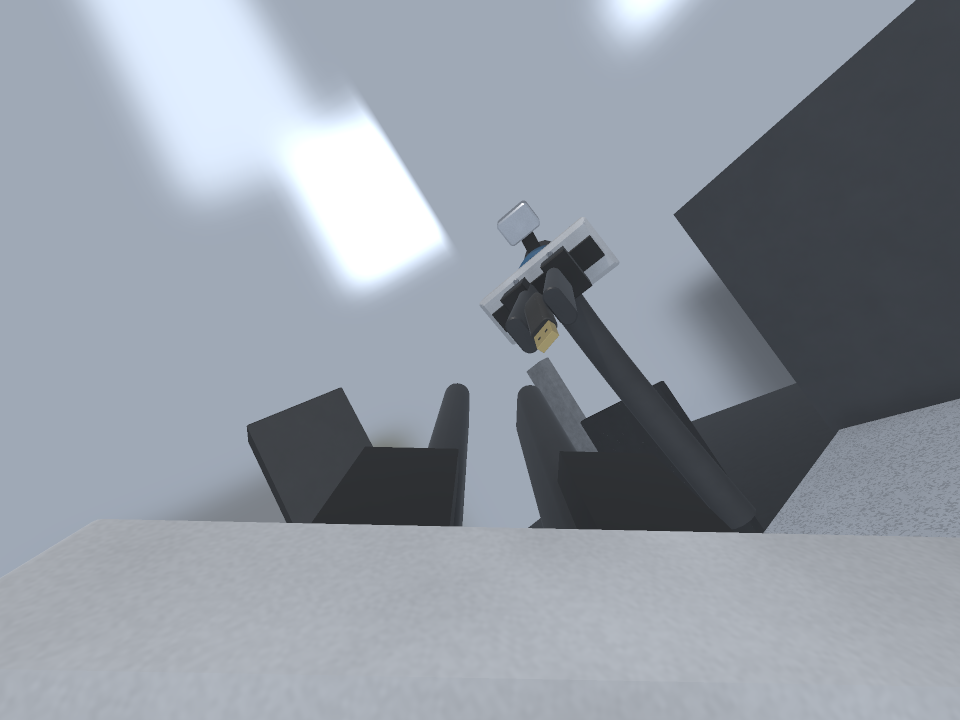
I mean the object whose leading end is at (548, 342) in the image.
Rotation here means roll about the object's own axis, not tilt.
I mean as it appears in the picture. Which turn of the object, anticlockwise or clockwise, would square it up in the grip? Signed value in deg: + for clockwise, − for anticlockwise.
14
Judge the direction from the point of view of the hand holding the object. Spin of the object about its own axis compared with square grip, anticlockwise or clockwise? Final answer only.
clockwise
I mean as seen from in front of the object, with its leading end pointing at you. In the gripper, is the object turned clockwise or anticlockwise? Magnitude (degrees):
14 deg anticlockwise
